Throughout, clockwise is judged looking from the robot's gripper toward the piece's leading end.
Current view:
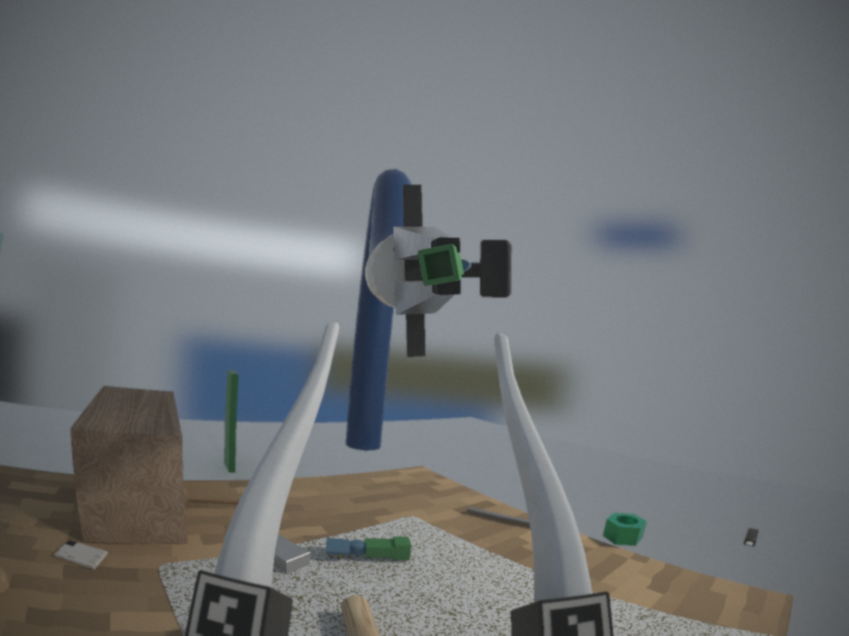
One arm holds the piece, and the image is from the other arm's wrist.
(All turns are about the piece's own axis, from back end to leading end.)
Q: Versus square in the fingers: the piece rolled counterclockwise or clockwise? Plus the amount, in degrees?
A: 9° clockwise
